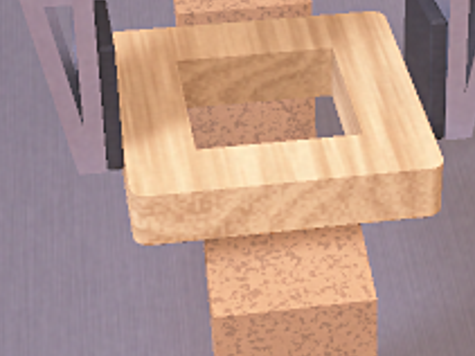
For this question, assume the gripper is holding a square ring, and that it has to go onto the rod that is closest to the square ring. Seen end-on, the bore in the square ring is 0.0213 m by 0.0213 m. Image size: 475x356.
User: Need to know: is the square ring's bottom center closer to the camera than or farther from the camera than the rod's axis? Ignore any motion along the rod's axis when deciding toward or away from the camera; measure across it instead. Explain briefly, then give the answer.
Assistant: Bottom at x=267, y=145, rod at x=286, y=253
Gap along the axis ≈ 3.4 mm
Pushed straight on, it lands at x=268, y=164
Its miss has a component of 89.6 px farther from the camera
Scale that way ≈ 5.02 px/mm
Offset = 89.6 / 5.02 = 17.8 mm
=> Farther

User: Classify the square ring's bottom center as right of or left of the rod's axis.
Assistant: Left

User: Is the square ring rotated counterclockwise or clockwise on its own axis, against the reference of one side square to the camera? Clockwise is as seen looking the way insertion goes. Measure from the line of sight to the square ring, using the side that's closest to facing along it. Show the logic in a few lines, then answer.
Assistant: Across its bottom, its midline runs from x=120, y=158 to x=410, y=131
Square to the camera, that would run from x=120, y=146 to x=413, y=143
So it's rolled about 8° counterclockwise
=> Counterclockwise

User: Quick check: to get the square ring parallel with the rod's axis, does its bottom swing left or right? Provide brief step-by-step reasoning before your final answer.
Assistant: Bottom at x=267, y=145
10 mm back along its center line: x=266, y=81
If it were straight, that would be at x=264, y=84
The difference has a component of 2.6 px right
At about 7.74 px/mm, that's 2.6 / 7.74 = 0.3 mm
Its back end leans asin(0.3 / 10) = 2° that way, so its bottom points left
=> Right

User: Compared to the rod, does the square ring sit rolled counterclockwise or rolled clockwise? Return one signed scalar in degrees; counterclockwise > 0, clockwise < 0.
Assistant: 3

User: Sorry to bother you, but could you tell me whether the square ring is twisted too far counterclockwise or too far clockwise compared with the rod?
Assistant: Counterclockwise

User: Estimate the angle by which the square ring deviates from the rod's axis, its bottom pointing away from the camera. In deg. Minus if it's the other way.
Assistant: -5

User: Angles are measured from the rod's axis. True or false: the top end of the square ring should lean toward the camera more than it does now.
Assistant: True
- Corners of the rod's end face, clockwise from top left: x=200, y=209, x=353, y=194, x=377, y=299, x=213, y=317
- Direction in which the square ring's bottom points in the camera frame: [-0.03, 0.80, 0.60]
